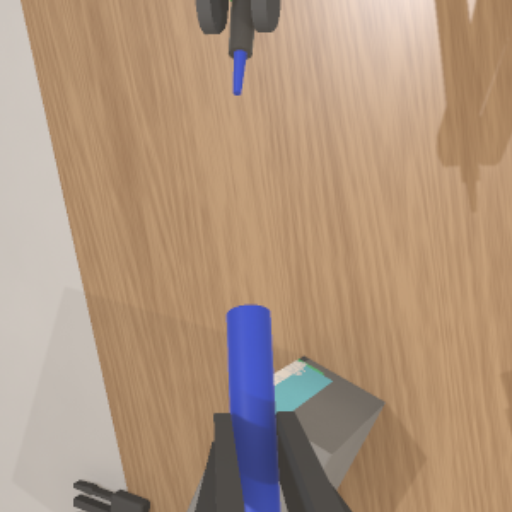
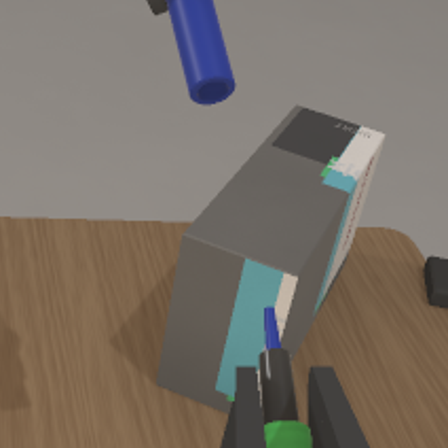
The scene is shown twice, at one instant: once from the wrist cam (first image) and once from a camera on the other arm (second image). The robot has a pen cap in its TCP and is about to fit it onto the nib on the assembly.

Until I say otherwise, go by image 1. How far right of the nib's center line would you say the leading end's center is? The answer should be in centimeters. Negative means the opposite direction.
0.63

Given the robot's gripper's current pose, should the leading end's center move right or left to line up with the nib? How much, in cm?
0.63 cm left

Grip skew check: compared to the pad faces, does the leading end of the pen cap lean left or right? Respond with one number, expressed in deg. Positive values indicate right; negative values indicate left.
0

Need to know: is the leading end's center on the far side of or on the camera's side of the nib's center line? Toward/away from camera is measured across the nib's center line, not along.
Camera's side

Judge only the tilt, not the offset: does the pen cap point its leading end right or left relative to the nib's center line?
Left

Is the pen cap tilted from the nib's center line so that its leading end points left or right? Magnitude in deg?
6° left

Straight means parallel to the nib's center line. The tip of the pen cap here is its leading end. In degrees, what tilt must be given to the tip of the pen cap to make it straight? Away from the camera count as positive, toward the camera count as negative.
-11°

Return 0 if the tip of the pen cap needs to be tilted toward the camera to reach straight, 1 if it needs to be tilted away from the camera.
0
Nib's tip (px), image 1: [237, 93]
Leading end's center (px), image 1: [248, 312]
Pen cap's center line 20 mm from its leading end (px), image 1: [252, 399]
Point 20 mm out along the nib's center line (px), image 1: [230, 178]
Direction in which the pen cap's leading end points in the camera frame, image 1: [-0.02, -0.97, 0.25]
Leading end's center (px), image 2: [212, 91]
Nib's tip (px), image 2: [269, 309]
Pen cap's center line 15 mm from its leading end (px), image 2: [197, 31]
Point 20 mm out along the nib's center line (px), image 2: [259, 218]
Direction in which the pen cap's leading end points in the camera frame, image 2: [0.22, 0.93, -0.31]
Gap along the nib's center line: 5.15 cm
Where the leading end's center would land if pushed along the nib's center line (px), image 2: [231, 307]
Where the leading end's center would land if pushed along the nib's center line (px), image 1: [265, 87]

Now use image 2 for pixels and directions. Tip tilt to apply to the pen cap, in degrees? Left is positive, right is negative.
+8°

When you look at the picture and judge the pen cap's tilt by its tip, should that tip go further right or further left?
The tip should go further left.

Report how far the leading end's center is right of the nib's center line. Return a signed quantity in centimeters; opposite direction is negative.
-0.69

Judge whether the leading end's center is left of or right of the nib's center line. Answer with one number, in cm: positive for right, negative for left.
-0.69
